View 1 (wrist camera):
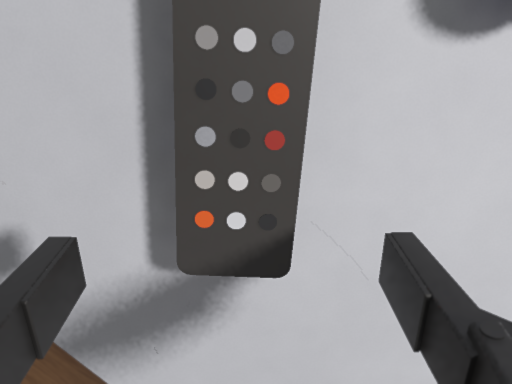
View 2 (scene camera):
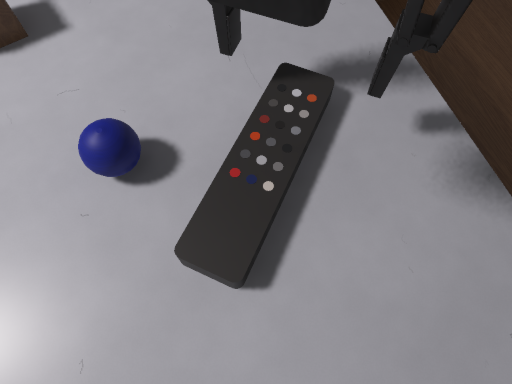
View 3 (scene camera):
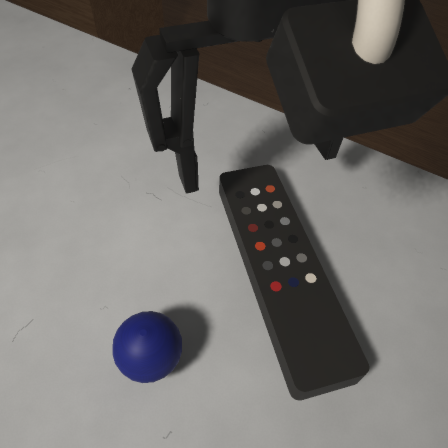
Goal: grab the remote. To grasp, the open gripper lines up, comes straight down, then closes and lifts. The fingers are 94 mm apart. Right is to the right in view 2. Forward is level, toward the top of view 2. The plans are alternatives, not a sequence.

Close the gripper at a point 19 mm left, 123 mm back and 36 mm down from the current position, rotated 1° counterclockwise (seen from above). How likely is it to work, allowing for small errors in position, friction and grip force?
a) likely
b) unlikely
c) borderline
b

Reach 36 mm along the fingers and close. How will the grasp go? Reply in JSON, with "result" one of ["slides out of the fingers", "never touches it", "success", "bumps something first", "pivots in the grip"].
{"result": "success"}

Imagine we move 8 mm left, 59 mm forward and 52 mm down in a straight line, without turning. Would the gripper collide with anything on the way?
Yes.

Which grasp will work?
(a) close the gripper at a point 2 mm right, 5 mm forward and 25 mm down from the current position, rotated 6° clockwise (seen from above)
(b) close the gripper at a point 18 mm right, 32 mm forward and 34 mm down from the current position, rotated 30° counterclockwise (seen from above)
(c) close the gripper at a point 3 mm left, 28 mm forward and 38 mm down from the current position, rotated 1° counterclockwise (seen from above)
(c)

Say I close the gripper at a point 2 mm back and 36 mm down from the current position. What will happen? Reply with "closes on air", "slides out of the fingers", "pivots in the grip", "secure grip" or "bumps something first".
secure grip

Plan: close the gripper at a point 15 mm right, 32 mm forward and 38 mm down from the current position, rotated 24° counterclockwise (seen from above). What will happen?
A finger catches its edge, and pushes it aside.

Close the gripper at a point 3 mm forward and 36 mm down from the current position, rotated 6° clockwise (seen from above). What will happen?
It's held firmly, and lifts cleanly.

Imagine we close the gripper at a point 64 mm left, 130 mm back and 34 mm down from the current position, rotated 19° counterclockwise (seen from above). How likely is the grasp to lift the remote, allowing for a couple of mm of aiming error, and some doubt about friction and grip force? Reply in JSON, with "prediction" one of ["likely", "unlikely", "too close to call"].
{"prediction": "too close to call"}

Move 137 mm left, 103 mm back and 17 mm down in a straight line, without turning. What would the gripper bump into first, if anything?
The ball

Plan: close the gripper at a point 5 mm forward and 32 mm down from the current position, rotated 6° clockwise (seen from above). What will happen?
It's held firmly, and lifts cleanly.

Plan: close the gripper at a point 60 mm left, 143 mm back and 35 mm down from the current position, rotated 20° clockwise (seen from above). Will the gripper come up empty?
Yes.

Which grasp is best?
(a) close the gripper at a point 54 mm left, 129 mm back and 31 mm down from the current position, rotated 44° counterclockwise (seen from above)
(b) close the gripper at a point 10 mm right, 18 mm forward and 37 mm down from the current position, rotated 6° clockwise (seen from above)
(b)
